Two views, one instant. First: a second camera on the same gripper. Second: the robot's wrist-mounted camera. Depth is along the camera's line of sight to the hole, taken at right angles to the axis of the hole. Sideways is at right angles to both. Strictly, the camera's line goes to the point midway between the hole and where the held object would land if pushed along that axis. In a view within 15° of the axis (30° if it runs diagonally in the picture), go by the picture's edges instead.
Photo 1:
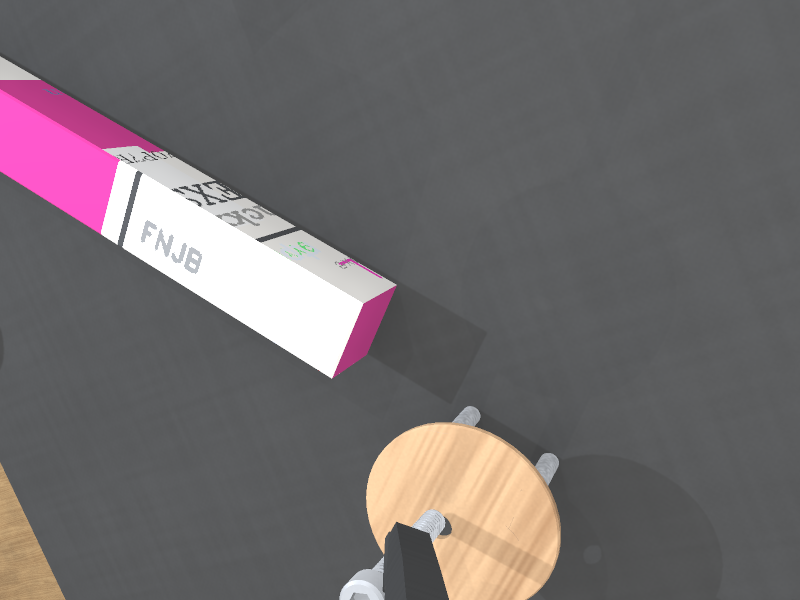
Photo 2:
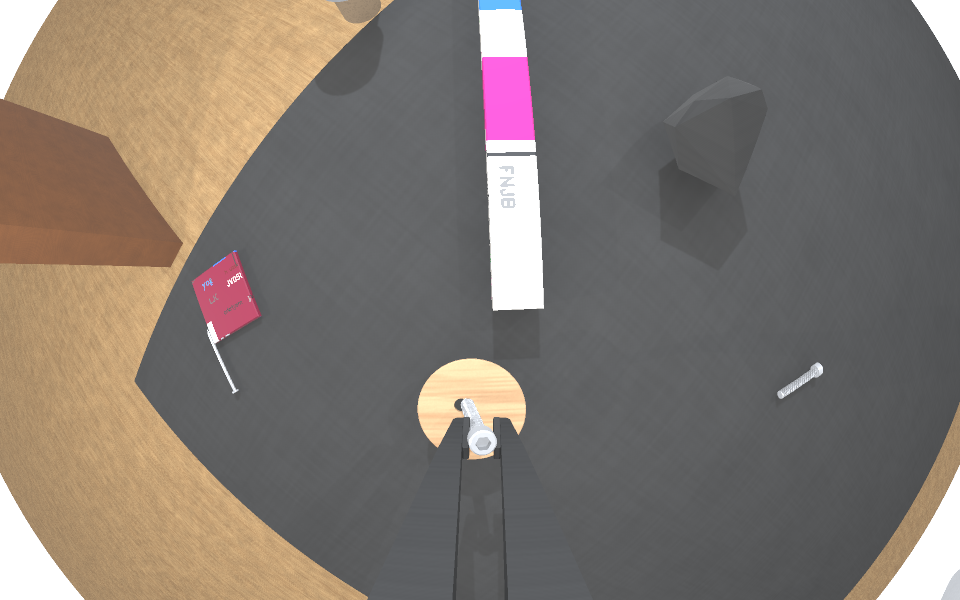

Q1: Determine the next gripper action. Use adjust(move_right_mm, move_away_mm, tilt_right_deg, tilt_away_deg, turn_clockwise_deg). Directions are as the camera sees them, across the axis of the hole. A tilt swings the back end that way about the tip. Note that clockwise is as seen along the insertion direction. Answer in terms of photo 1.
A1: adjust(1.7, 2.5, 2, 9, 0)

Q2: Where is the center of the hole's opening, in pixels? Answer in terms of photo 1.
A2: (438, 526)

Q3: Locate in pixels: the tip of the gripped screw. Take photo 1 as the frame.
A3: (433, 520)

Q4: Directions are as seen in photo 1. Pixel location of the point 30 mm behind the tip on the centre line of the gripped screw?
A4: (387, 574)

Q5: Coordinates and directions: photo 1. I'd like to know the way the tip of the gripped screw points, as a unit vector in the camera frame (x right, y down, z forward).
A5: [0.34, -0.11, 0.93]

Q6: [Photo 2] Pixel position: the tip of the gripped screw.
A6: (467, 404)

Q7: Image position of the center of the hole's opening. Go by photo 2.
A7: (461, 405)

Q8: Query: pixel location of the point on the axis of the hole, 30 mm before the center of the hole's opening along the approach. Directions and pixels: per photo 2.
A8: (457, 431)

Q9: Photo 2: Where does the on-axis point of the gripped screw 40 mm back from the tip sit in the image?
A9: (481, 439)

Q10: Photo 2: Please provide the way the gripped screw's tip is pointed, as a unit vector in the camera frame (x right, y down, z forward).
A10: [-0.14, -0.01, 0.99]

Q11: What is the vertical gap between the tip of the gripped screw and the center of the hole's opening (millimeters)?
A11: 2.9 mm

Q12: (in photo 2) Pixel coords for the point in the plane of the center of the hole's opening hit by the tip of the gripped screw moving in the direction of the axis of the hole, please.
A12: (467, 402)

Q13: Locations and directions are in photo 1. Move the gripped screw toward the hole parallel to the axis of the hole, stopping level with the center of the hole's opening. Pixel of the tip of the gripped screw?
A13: (438, 515)

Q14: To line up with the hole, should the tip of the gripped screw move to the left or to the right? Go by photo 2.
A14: left

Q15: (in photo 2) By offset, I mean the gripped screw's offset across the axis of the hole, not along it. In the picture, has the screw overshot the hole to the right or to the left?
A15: It has overshot to the right.

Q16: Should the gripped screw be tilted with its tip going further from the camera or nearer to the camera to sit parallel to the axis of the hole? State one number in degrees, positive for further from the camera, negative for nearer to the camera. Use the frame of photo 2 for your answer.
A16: -2
